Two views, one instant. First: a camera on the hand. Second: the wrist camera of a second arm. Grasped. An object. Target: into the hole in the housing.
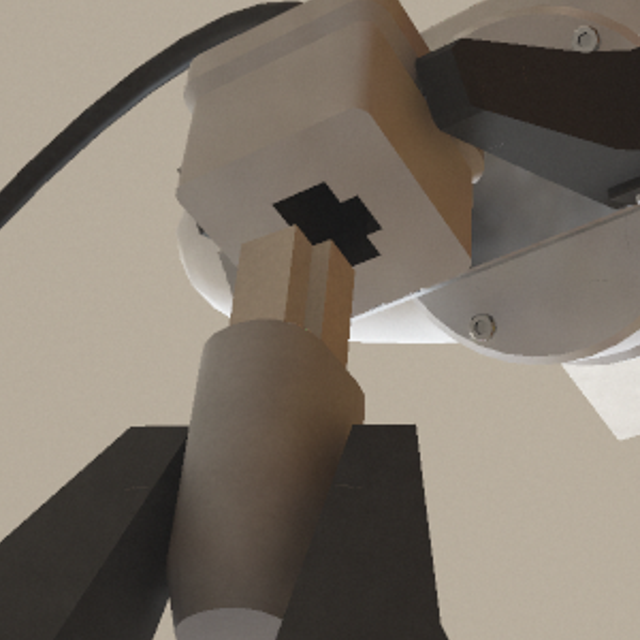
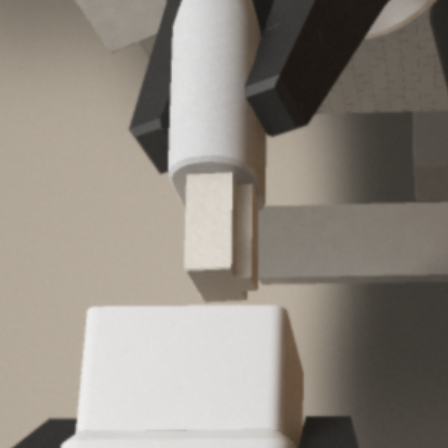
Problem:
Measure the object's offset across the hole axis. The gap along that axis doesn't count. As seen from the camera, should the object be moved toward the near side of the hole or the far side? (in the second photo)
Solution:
near
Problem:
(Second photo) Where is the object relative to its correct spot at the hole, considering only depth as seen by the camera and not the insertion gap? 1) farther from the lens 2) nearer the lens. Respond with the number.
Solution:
1
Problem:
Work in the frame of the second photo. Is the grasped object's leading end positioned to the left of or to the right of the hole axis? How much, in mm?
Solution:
1 mm right
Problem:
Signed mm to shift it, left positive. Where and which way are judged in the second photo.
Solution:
1 mm
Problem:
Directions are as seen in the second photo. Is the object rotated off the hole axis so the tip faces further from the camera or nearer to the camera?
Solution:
further
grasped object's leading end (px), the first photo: [298, 269]
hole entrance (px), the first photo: [327, 230]
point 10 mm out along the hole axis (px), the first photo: [320, 291]
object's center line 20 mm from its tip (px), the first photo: [281, 415]
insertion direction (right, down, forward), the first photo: [-0.01, -0.80, 0.60]
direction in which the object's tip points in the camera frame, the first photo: [0.00, -0.82, 0.57]
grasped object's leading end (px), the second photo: [216, 286]
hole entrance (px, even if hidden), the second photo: [204, 345]
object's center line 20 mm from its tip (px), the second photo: [219, 162]
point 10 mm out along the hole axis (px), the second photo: [208, 279]
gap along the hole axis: 11 mm
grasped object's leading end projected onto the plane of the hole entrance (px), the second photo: [213, 358]
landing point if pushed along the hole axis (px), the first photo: [307, 200]
